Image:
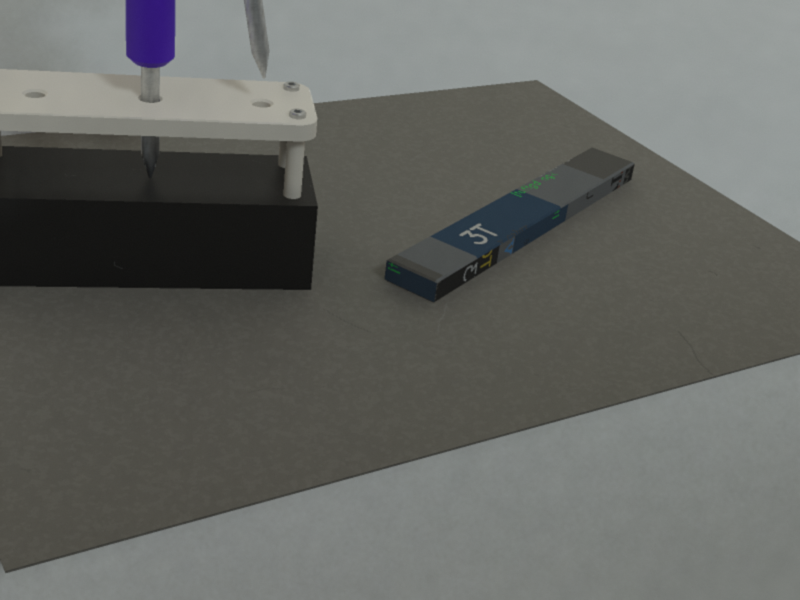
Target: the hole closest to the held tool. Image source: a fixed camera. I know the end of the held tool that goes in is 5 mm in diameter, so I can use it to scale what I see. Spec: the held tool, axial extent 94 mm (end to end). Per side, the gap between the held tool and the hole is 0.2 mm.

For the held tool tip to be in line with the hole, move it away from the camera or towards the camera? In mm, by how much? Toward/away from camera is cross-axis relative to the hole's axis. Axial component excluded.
0.6 mm away
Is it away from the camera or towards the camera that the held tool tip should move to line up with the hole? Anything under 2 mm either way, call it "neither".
neither
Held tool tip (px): x=264, y=77
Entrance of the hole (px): x=261, y=102
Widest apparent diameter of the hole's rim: 19 px
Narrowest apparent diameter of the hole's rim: 7 px
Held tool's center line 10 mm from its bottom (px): x=259, y=42
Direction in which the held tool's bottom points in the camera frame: [0.08, 0.87, 0.48]
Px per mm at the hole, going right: 3.6
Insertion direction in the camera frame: [-0.11, 0.86, 0.50]
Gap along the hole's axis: 7.7 mm
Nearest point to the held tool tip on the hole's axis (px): x=263, y=77
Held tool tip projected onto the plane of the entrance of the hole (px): x=262, y=103
